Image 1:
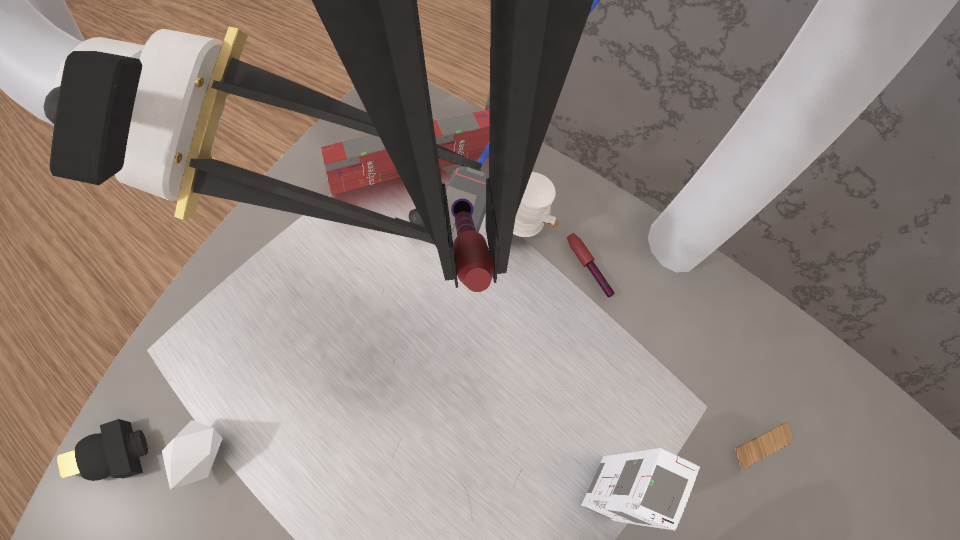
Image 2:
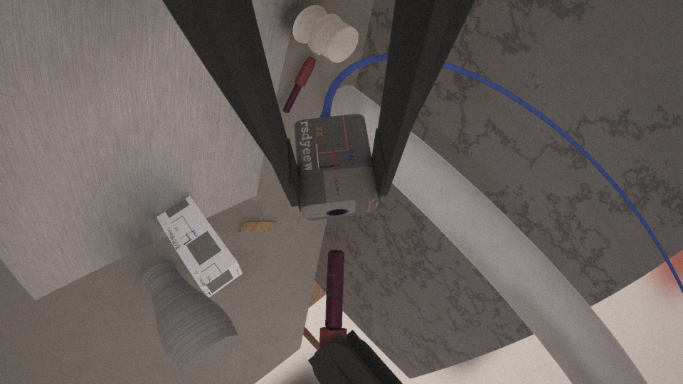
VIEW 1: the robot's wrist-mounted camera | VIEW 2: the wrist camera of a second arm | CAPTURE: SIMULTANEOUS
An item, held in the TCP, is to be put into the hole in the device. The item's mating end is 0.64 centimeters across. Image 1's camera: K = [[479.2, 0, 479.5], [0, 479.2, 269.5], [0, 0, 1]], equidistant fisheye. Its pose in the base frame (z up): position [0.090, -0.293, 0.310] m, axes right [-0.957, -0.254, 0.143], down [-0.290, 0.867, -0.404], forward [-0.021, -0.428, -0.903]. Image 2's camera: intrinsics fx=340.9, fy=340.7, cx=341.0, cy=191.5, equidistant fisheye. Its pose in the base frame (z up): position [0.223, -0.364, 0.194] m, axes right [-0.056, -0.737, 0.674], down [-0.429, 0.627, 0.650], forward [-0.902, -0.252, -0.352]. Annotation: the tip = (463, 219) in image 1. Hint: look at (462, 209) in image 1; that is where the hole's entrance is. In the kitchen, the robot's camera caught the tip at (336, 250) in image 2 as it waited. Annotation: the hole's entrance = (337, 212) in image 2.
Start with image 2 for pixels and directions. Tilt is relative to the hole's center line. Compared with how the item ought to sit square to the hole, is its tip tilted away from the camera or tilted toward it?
Toward it

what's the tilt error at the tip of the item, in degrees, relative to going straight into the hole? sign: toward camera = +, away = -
+5°

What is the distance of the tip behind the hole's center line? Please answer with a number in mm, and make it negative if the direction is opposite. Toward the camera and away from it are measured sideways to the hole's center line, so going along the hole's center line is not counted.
+0.6

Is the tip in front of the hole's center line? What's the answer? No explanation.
no

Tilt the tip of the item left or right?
Left

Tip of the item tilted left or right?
Right

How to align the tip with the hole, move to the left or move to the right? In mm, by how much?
right, 2.2 mm

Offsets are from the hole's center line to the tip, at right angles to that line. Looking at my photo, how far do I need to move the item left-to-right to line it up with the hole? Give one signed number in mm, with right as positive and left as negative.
+2.2 mm
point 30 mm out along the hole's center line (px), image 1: (465, 217)
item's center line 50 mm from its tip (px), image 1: (475, 271)
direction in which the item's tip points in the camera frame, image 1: [-0.10, -0.37, 0.92]
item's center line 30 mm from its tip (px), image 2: (333, 328)
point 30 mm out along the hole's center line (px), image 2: (346, 289)
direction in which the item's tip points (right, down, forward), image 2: [0.03, -0.97, 0.25]
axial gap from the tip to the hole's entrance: 14.8 mm
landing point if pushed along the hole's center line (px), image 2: (331, 213)
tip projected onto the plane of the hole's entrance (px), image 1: (462, 215)
